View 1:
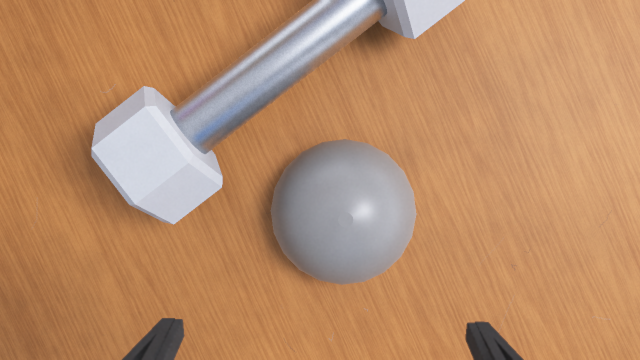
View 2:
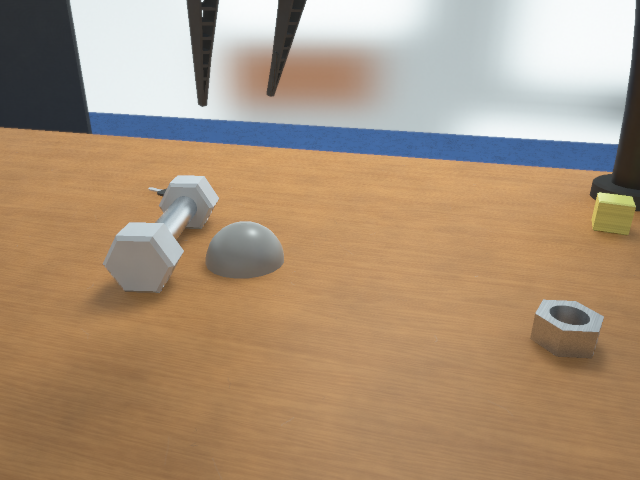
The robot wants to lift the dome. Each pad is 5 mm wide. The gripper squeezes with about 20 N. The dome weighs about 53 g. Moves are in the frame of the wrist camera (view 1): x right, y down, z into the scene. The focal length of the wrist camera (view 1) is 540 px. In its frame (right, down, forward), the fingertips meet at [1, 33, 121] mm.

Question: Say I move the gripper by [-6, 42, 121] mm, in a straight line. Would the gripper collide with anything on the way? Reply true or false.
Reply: false

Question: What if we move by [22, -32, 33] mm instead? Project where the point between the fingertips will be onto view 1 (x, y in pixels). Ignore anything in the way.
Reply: [399, 184]

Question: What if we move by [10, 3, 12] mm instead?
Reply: [365, 328]

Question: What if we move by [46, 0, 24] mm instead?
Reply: [496, 304]

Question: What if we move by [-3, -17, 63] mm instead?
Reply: [314, 229]
